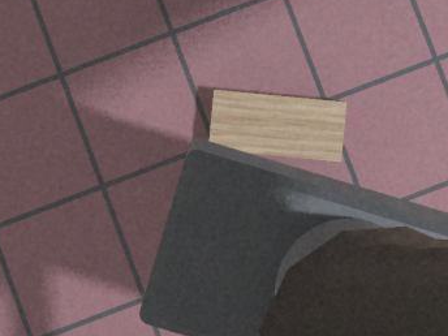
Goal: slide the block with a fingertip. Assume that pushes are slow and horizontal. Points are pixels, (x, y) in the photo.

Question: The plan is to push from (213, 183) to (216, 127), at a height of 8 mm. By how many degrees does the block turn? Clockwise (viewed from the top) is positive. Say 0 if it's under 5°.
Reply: 19
